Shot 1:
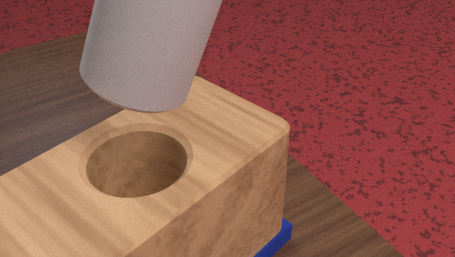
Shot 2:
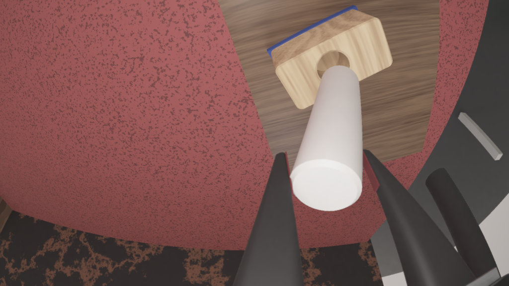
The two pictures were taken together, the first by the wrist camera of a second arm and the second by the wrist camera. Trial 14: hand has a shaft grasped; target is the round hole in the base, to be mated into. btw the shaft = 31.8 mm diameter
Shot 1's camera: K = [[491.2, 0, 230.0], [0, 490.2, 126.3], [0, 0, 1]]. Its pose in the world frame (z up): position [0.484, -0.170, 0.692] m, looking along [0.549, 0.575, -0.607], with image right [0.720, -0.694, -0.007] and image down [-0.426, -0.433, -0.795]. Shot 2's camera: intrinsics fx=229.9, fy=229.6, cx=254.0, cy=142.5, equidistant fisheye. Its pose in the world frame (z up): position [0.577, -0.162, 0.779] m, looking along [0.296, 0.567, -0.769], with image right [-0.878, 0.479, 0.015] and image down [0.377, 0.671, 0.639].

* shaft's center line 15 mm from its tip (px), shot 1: (146, 40)
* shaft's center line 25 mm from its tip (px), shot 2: (338, 95)
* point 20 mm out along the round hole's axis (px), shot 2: (341, 77)

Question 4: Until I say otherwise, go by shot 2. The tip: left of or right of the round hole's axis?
left
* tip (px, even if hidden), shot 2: (340, 82)

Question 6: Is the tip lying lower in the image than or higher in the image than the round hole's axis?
lower

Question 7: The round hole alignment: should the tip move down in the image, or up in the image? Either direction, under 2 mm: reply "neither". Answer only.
up
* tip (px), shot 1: (133, 85)
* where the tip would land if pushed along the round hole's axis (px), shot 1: (143, 149)
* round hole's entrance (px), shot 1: (136, 157)
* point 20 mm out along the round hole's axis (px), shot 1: (128, 105)
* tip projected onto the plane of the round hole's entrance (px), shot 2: (331, 71)
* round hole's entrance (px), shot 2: (334, 68)

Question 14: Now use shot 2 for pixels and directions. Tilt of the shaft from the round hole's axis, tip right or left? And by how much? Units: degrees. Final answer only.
right, 22 degrees

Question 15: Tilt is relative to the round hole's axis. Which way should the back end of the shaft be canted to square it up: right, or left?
It should be canted right.
